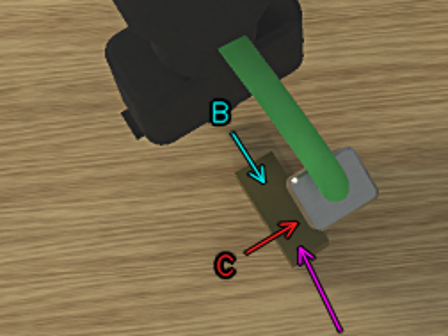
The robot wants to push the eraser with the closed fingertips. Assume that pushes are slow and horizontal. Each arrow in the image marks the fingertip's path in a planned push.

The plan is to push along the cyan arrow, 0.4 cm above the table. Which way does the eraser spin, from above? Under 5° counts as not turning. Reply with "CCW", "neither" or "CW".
neither
